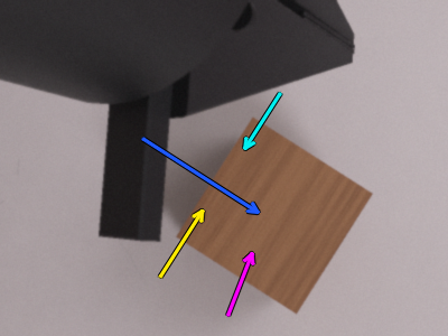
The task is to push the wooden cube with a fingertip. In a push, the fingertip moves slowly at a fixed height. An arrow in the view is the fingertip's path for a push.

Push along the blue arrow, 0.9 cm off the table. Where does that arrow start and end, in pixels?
From [143, 139] to [257, 212]

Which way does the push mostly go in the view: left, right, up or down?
right

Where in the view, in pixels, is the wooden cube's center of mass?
[268, 215]

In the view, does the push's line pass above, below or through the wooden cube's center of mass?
Through it

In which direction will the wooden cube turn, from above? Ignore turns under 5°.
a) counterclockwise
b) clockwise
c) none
c
